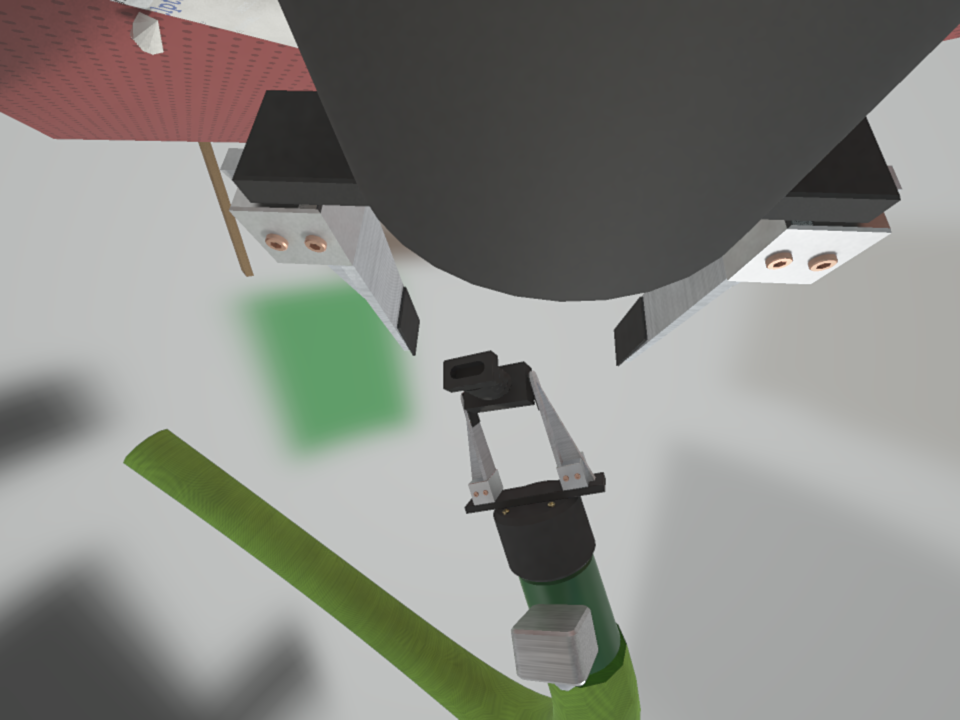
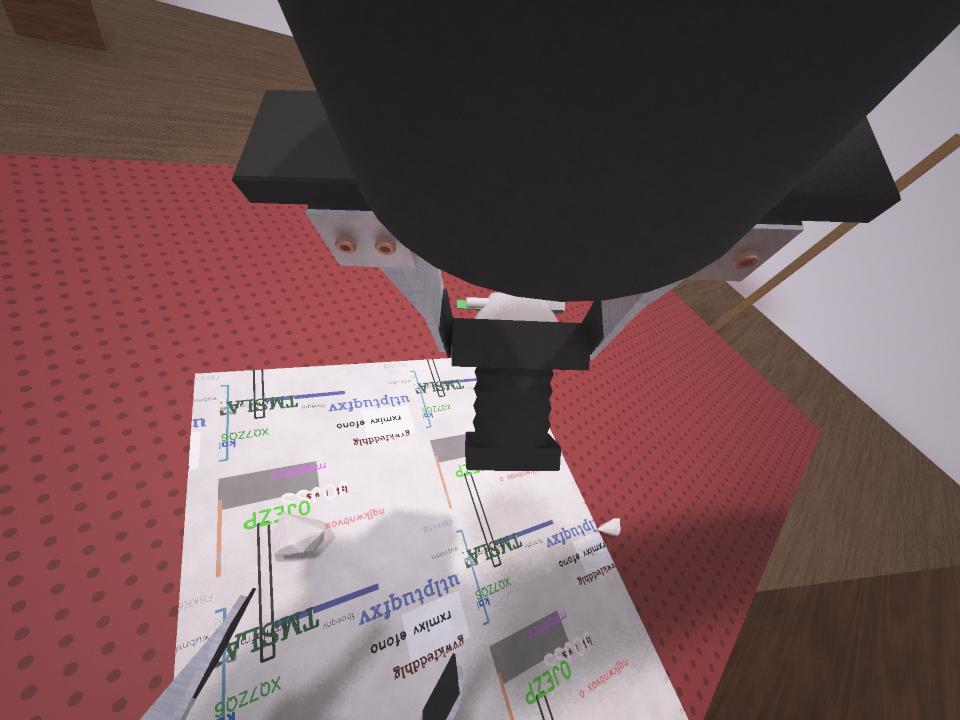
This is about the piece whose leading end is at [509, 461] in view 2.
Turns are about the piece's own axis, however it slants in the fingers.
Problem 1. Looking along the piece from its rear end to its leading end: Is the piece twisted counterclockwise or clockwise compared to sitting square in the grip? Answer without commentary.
counterclockwise
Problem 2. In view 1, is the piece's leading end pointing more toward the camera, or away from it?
toward
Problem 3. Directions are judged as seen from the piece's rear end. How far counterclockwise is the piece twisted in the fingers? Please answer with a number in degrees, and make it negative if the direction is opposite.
7
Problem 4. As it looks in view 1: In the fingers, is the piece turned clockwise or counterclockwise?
clockwise
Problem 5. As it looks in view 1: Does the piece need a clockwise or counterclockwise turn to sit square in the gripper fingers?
counterclockwise
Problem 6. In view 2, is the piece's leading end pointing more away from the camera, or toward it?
away
